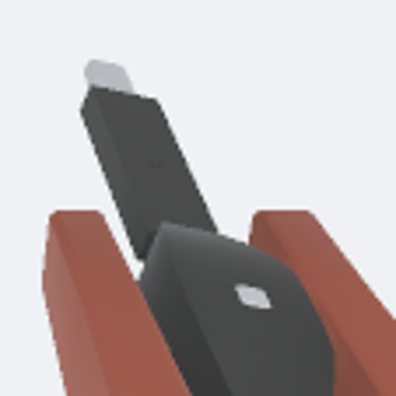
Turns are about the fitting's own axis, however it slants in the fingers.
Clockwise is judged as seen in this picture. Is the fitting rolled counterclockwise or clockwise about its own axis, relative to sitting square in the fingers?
Clockwise
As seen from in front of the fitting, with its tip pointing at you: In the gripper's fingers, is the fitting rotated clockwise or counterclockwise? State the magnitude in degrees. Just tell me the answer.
Counterclockwise, 13°
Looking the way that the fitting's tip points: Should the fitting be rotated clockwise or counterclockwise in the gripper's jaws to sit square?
Counterclockwise
